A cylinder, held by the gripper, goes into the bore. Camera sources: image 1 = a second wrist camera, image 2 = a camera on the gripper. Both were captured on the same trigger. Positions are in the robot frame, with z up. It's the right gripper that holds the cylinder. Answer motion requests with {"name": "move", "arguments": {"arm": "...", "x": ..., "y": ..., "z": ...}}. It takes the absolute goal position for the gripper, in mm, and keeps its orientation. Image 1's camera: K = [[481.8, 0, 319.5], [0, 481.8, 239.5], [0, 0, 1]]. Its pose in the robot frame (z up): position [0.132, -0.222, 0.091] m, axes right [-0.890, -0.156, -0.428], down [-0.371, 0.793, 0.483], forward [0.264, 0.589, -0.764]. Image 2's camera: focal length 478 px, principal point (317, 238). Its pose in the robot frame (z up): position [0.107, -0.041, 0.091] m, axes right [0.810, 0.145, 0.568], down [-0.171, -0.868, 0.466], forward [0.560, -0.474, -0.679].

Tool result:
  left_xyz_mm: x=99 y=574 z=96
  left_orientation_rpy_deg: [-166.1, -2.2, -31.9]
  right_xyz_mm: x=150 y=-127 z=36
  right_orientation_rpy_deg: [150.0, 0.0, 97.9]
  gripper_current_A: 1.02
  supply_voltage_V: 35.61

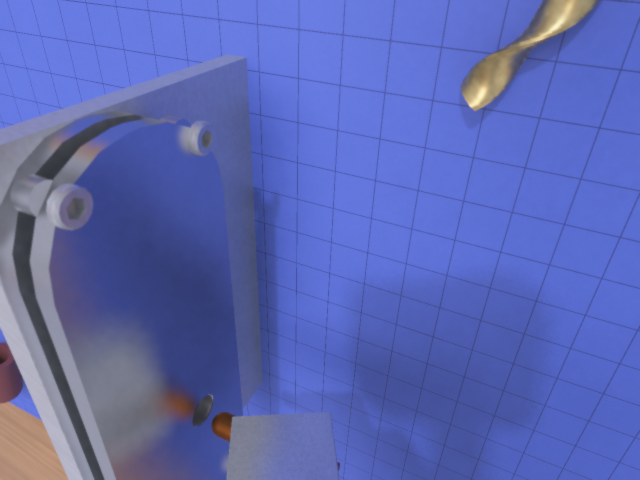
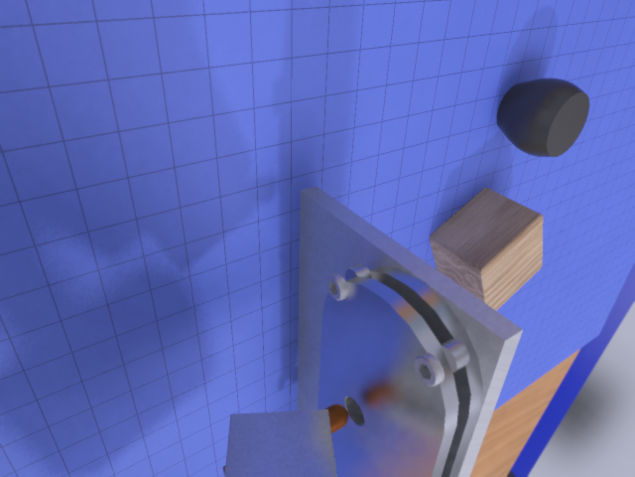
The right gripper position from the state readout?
x=150 y=-127 z=36
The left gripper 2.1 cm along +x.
{"name": "move", "arguments": {"arm": "left", "x": 120, "y": 574, "z": 96}}
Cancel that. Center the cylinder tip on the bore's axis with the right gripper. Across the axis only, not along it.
{"name": "move", "arguments": {"arm": "right", "x": 150, "y": -129, "z": 36}}
